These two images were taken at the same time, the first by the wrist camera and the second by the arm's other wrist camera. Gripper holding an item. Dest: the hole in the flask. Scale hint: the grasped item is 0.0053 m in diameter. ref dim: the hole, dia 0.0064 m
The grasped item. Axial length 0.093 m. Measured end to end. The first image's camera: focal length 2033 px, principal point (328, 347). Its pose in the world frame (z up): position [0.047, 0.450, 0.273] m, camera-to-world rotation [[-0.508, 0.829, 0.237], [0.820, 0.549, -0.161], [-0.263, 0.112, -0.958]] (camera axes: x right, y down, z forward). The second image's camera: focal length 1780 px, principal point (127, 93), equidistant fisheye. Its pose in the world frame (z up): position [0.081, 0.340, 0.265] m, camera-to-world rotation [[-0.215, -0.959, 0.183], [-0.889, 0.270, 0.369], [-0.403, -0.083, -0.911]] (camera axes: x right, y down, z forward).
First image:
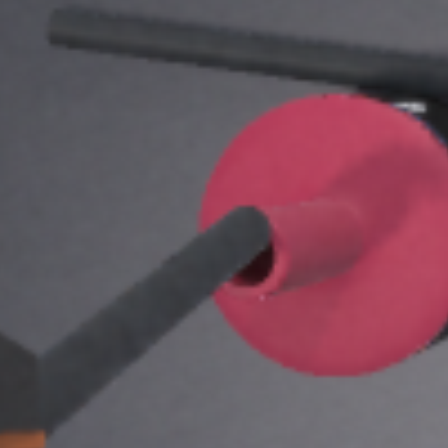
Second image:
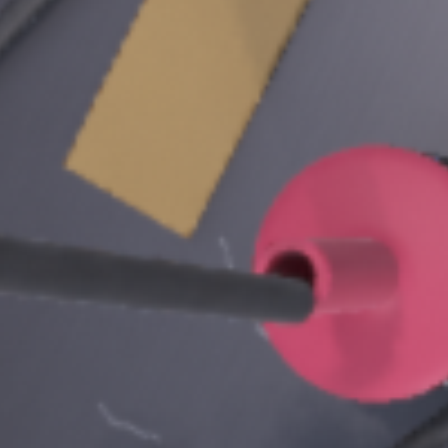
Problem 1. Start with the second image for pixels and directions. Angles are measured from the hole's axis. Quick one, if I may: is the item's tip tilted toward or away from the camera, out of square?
Toward
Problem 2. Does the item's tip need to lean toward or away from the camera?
It needs to lean away from the camera.
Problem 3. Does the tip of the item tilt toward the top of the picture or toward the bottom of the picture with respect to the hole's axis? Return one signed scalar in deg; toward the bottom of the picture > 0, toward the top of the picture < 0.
5
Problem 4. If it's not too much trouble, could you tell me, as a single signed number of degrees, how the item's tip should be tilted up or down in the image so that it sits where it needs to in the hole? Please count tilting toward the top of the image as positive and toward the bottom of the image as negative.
+5°
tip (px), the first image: (246, 230)
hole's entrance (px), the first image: (245, 257)
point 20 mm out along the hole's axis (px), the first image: (182, 271)
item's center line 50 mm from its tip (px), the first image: (84, 362)
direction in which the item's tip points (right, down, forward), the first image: [0.22, -0.27, 0.94]
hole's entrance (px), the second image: (290, 277)
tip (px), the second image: (294, 302)
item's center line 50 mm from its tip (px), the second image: (44, 270)
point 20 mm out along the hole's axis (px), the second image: (229, 279)
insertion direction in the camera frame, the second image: [0.40, 0.08, 0.91]
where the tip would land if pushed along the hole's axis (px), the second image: (302, 301)
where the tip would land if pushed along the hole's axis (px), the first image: (255, 228)
